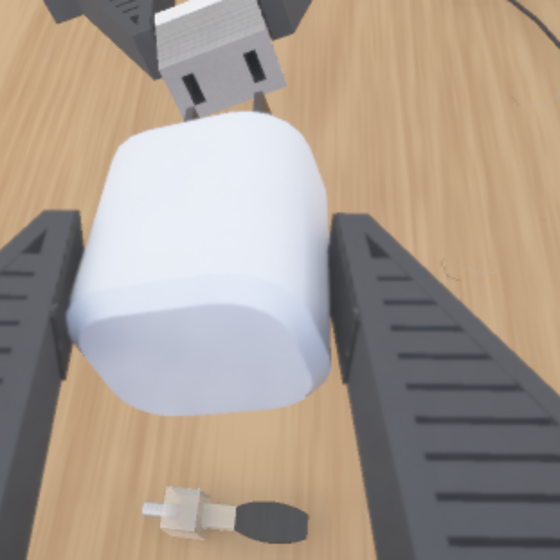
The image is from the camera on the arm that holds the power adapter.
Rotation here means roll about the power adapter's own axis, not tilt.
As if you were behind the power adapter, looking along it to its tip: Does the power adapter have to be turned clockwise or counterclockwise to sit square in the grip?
Clockwise

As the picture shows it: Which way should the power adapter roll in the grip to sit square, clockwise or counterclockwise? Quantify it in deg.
21° clockwise

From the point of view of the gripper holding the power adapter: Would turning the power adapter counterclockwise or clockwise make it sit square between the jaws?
Clockwise
